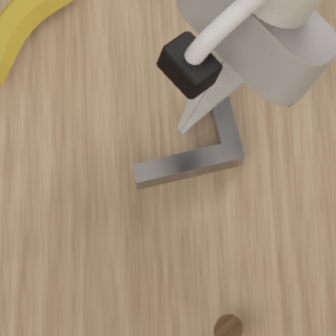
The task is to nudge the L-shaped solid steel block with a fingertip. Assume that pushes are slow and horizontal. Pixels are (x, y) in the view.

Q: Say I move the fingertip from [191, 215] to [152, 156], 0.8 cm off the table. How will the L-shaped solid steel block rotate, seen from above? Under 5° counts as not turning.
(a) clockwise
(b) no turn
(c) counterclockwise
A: a
